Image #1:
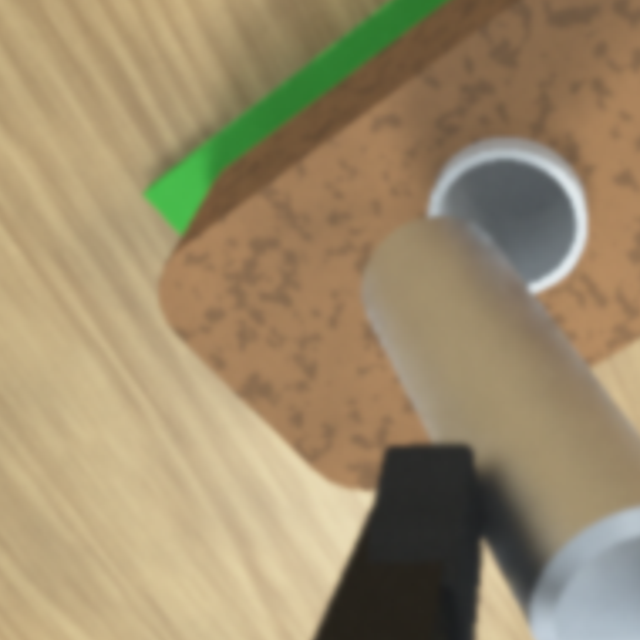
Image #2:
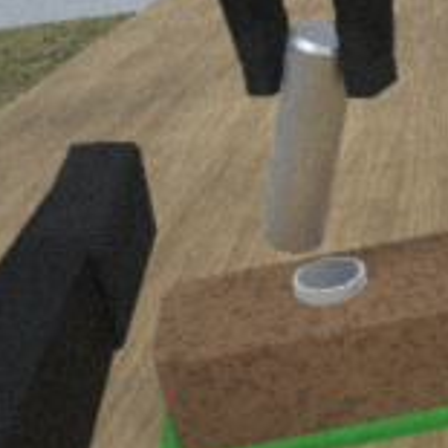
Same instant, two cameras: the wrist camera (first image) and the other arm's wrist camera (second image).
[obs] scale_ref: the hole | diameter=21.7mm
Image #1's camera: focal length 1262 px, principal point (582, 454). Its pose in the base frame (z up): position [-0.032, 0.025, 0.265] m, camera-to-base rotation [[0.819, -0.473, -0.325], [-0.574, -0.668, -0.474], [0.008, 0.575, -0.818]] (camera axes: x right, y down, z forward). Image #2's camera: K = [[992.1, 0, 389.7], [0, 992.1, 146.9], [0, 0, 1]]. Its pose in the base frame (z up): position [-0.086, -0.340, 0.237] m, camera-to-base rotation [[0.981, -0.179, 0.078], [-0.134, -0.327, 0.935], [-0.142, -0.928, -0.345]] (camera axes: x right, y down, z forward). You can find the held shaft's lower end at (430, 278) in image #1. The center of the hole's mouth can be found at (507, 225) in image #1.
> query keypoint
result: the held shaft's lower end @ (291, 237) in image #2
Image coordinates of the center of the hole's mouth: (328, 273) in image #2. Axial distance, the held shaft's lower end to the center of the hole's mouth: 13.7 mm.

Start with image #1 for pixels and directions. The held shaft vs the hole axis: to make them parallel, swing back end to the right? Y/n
No

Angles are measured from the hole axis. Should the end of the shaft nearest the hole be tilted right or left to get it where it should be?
right

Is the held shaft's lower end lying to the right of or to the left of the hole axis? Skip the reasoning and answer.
Left

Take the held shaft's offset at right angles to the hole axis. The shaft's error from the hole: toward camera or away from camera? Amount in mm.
Away from camera, 4 mm.

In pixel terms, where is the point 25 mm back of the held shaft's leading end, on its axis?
(482, 360)

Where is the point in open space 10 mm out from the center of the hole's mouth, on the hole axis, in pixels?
(504, 253)

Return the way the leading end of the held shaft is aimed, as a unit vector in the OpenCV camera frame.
[-0.37, -0.54, 0.76]

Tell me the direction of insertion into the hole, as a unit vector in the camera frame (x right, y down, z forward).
[-0.01, -0.57, 0.82]

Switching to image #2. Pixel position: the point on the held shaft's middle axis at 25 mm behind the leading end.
(301, 175)

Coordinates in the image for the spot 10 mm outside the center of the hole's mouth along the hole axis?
(323, 247)

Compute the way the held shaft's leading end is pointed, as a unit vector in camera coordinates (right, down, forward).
[-0.18, 0.85, 0.50]

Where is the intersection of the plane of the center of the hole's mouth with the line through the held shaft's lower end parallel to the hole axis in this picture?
(298, 273)

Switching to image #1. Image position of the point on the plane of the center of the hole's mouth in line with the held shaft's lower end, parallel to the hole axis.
(438, 238)
